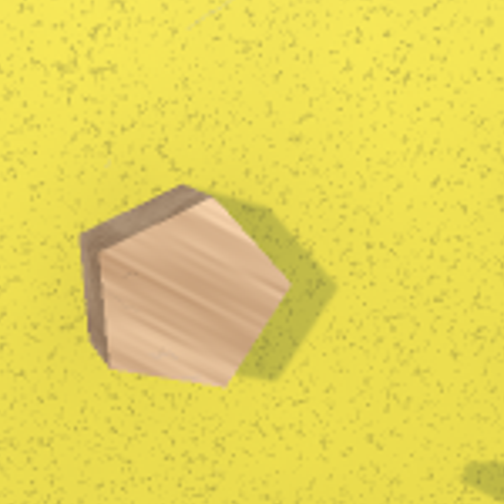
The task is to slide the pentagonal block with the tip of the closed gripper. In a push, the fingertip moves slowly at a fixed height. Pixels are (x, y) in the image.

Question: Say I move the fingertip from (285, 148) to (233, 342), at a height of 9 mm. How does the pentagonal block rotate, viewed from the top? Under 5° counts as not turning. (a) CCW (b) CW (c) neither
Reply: b
